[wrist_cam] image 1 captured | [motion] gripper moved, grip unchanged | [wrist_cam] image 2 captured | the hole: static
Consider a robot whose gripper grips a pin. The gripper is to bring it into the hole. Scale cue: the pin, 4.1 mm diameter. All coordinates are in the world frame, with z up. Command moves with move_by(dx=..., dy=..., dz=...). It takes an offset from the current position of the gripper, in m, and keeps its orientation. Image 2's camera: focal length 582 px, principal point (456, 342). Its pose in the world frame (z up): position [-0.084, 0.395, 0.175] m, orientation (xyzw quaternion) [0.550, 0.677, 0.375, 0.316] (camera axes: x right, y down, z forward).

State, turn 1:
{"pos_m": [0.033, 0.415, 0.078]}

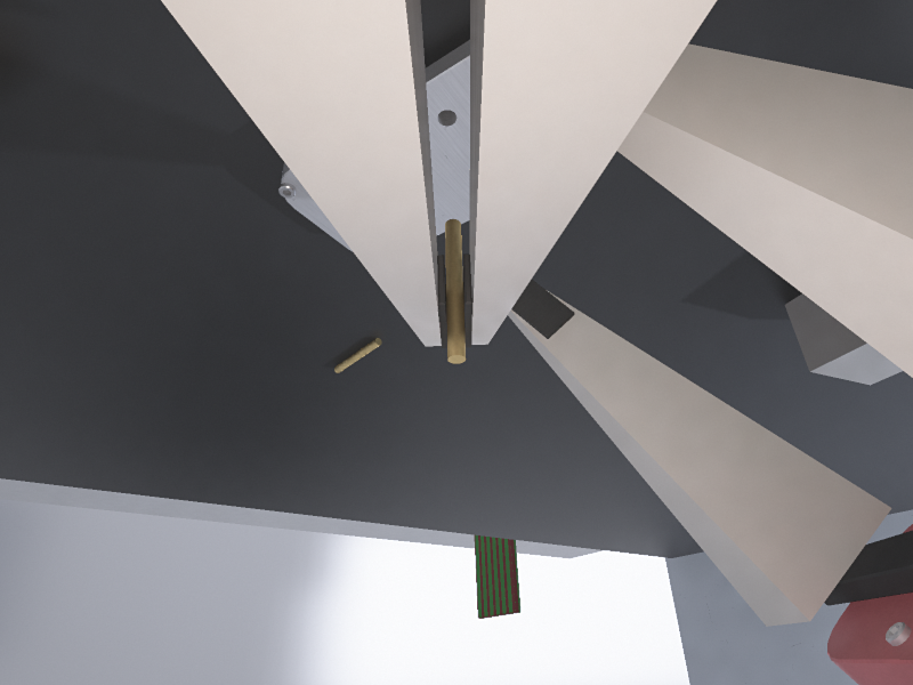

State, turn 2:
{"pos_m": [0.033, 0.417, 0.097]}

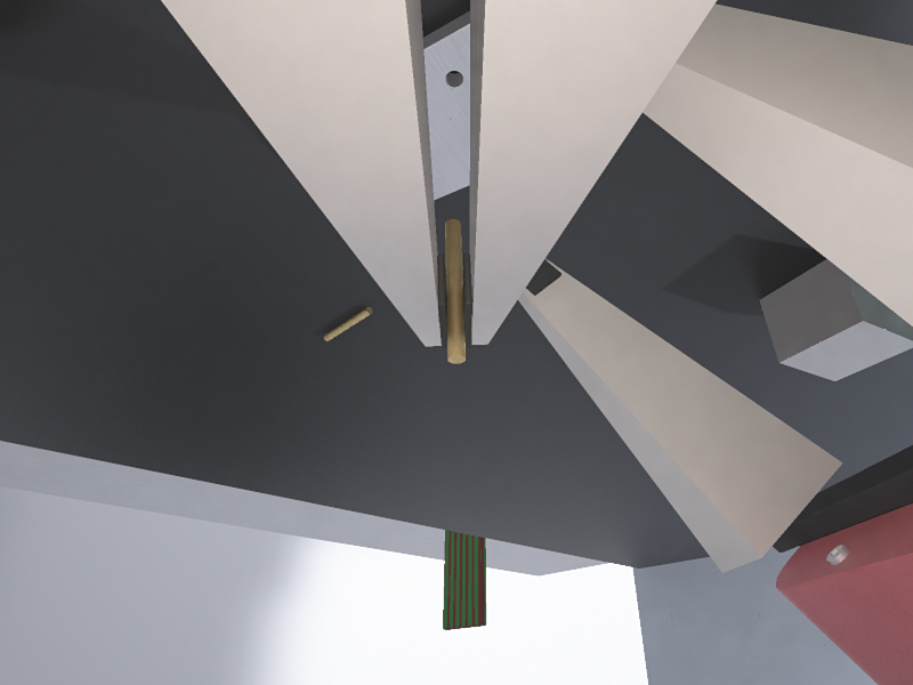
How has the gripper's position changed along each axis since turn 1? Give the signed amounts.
[0.000, 0.002, 0.019]

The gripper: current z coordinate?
0.097
